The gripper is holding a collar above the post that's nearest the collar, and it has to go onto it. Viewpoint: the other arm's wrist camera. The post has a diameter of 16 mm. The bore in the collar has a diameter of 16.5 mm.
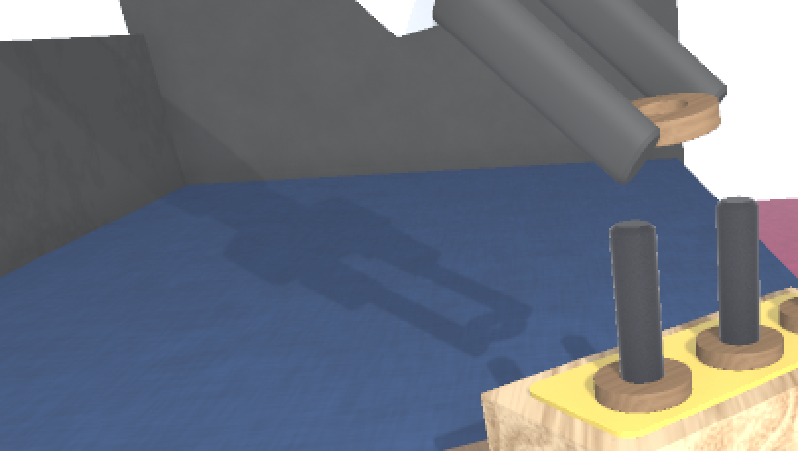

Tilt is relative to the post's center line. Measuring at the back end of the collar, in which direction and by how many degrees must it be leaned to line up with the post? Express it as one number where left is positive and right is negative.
-6.9°
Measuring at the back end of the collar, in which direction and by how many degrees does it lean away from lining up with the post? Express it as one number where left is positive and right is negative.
+6.9°
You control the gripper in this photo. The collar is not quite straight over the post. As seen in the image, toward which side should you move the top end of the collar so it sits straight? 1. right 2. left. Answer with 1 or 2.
1
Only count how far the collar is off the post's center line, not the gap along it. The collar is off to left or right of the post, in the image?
Right
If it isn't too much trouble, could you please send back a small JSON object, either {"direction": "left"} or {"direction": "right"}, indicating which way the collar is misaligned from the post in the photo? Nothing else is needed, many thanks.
{"direction": "right"}
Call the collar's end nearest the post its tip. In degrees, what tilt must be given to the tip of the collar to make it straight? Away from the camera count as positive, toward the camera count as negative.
-7.2°
